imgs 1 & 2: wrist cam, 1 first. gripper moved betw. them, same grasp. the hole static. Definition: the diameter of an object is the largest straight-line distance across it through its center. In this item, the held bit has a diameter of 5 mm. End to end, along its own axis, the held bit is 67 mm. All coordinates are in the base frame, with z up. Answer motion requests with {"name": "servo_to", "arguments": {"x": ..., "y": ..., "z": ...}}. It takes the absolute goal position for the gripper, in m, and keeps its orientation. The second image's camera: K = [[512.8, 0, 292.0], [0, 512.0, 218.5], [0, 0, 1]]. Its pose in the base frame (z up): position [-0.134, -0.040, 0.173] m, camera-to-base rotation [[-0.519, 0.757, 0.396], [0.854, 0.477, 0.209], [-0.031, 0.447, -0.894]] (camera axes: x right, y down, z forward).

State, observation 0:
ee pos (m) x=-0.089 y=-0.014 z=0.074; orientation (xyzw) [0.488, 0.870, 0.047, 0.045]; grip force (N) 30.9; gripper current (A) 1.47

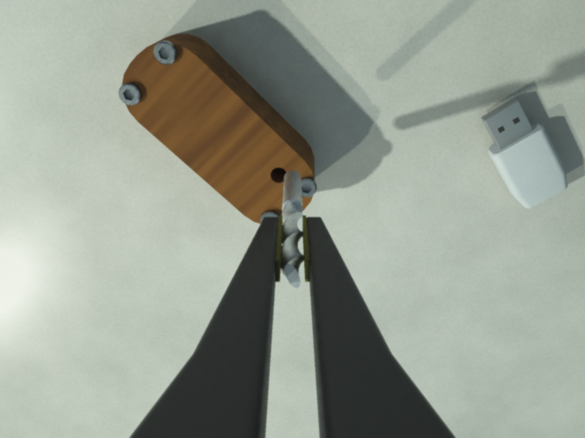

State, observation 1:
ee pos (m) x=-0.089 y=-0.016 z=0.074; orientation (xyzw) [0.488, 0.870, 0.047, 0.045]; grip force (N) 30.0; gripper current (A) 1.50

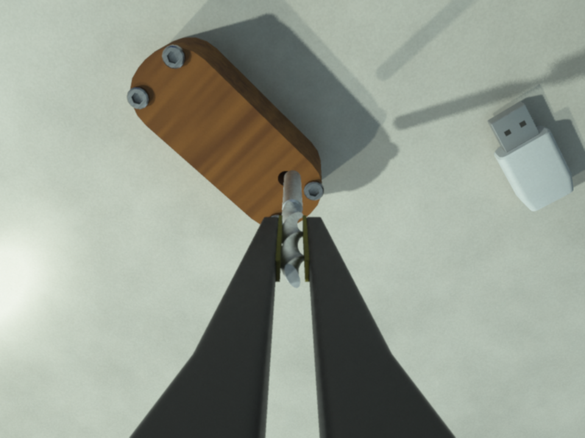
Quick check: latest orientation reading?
[0.488, 0.870, 0.047, 0.045]
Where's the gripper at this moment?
x=-0.089 y=-0.016 z=0.074
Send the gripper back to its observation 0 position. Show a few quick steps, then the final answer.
Now at x=-0.089 y=-0.016 z=0.074
Move by x=0.000 y=0.002 z=0.000
x: -0.089 + 0.000 = -0.089
y: -0.016 + 0.002 = -0.014
z: 0.074 + 0.000 = 0.074
So: {"name": "servo_to", "arguments": {"x": -0.089, "y": -0.014, "z": 0.074}}
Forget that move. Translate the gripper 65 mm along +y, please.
{"name": "servo_to", "arguments": {"x": -0.089, "y": 0.049, "z": 0.074}}
